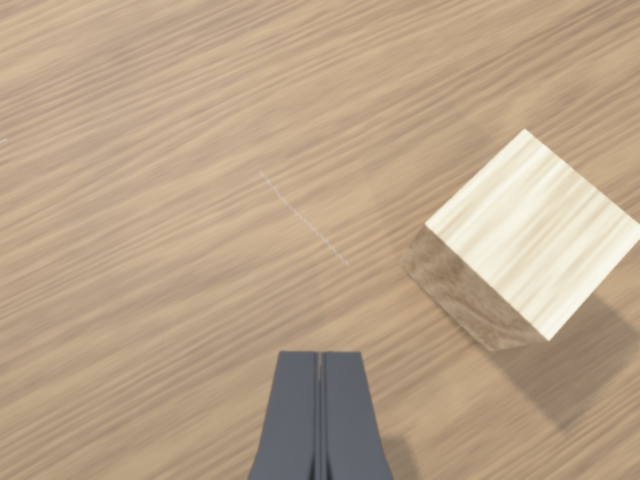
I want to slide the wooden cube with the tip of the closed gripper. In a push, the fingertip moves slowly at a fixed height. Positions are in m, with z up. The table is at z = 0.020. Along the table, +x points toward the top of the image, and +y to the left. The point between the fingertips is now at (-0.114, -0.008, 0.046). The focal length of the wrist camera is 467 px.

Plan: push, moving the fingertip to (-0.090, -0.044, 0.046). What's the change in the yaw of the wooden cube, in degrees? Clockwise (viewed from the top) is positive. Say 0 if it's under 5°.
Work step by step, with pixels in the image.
The push goes from (319, 375) to (477, 269).
In the image, it goes mostly right.
The center of mass is at (504, 248). Projected to the push's height, it's at (519, 238).
The push's line passes through the center of mass.
Pushing right, through the center of mass, slides it with almost no turn.
Answer: 0
